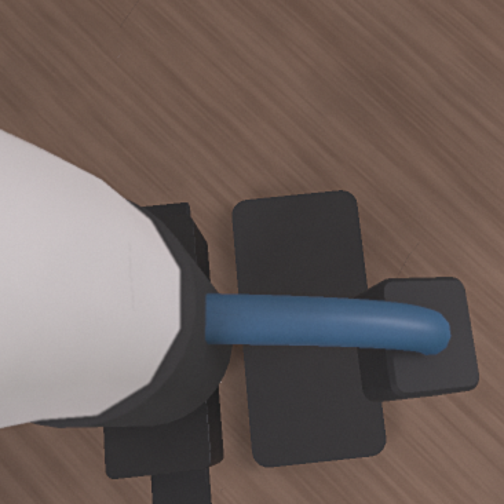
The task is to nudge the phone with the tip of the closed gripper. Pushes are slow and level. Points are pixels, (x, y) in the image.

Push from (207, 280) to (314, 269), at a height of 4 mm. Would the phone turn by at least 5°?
Yes
